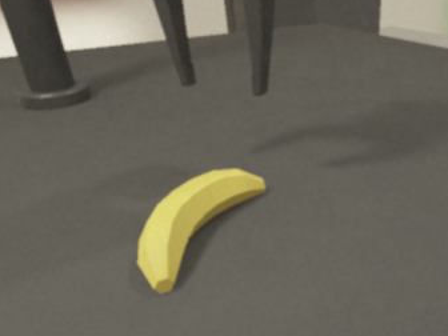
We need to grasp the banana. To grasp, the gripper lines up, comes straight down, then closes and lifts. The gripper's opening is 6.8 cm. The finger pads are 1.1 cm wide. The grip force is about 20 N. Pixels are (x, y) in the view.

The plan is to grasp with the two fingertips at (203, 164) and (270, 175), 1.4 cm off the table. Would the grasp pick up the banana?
No.
